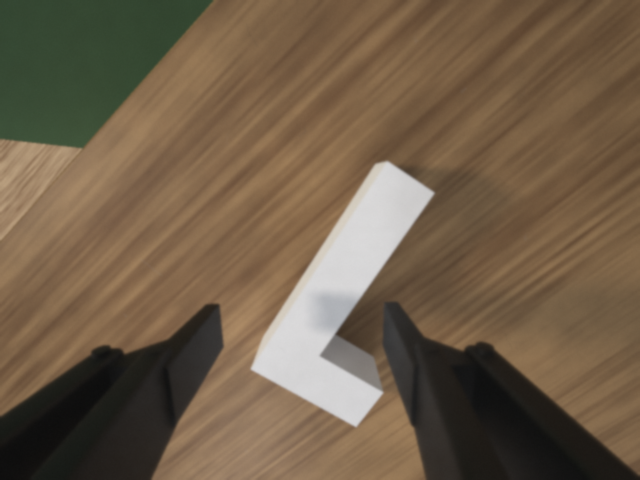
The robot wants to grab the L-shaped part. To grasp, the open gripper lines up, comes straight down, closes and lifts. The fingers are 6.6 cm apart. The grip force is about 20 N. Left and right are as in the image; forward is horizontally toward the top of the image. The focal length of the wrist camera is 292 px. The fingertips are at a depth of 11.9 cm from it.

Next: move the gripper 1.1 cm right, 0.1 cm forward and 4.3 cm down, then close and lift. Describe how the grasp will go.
It's held firmly, and lifts cleanly.

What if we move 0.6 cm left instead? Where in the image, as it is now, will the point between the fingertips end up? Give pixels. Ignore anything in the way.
[288, 325]
